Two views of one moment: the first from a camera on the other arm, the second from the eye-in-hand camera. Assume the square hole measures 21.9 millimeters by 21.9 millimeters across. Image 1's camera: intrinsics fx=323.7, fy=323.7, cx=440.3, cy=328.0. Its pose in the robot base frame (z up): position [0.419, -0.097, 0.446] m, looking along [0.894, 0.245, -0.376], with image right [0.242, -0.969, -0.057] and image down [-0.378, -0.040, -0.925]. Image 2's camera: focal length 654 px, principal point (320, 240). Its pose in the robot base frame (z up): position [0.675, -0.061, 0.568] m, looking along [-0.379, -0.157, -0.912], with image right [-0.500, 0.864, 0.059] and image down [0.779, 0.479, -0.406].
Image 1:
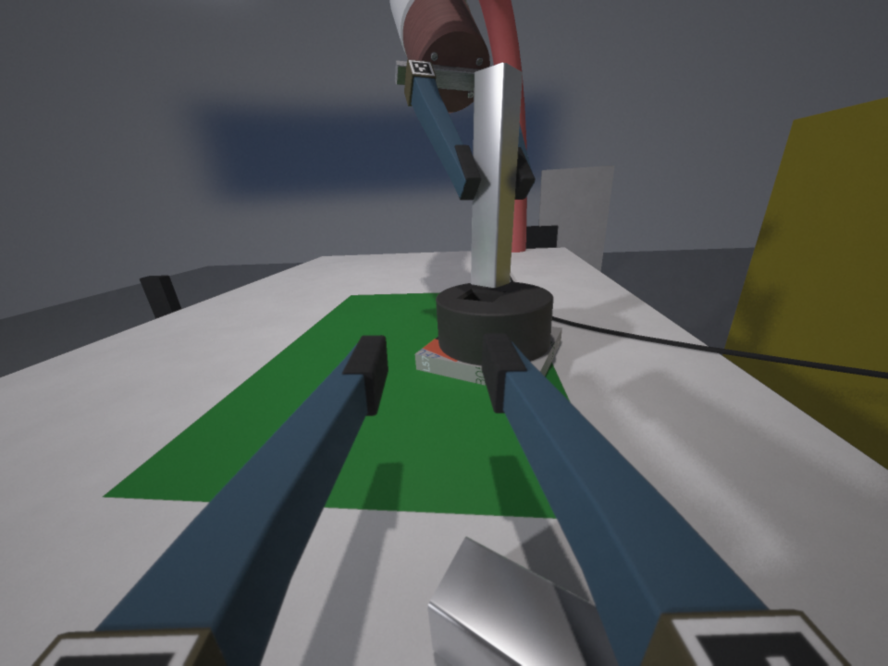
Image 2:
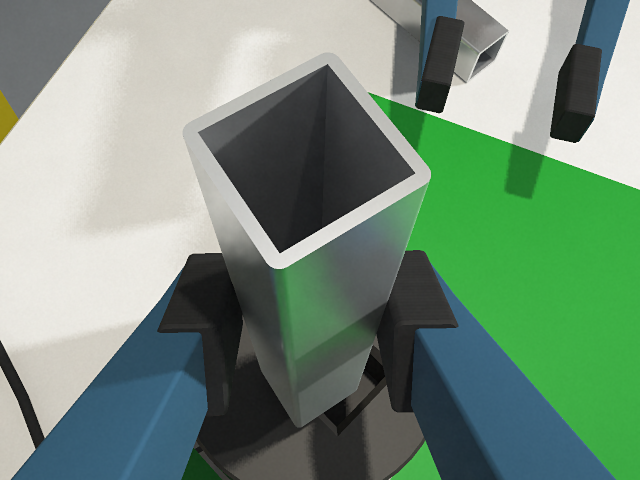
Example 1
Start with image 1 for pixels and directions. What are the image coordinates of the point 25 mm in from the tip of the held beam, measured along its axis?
(491, 245)
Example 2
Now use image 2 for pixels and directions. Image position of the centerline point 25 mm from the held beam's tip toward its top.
(308, 356)
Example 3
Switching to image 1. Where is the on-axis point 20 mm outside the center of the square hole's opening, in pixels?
(481, 265)
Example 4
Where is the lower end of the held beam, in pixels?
(490, 283)
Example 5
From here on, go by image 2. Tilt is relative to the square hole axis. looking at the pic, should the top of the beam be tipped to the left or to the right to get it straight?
right
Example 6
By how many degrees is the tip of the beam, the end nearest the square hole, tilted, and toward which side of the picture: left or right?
3° to the right
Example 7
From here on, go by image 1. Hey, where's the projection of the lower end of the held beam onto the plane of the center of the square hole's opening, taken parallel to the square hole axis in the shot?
(490, 292)
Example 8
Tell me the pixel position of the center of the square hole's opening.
(481, 295)
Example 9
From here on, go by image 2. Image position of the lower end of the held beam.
(308, 377)
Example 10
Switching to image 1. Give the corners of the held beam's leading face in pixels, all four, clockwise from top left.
(469, 283), (486, 278), (510, 282), (495, 288)
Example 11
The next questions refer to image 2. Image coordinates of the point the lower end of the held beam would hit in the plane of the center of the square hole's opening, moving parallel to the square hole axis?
(308, 382)
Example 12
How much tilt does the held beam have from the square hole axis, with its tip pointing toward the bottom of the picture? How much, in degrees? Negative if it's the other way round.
-1
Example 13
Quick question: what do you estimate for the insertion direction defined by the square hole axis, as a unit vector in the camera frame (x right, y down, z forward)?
[-0.06, 0.41, 0.91]
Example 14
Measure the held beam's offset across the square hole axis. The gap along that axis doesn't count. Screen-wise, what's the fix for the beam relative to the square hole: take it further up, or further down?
Take it further up on the screen.
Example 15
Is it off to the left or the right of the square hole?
left
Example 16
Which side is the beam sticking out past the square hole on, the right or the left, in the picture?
left
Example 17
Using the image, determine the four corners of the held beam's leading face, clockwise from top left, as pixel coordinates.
(258, 367), (319, 328), (359, 388), (297, 429)
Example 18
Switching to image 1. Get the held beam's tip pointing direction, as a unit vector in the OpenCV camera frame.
[0.02, 0.94, 0.35]
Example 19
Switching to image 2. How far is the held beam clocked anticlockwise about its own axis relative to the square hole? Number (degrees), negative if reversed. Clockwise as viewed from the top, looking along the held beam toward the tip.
-12
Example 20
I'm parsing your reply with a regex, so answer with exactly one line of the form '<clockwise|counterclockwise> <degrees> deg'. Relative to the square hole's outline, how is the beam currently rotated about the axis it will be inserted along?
clockwise 12 deg
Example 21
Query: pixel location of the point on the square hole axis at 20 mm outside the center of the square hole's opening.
(342, 352)
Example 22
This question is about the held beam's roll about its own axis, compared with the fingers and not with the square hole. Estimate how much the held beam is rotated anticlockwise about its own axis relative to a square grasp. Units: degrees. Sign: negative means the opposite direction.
32
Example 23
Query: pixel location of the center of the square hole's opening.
(336, 370)
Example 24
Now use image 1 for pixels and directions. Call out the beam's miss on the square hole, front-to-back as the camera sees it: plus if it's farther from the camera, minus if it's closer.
+6.5 mm
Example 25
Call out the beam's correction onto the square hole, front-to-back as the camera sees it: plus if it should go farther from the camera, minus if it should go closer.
-6.5 mm
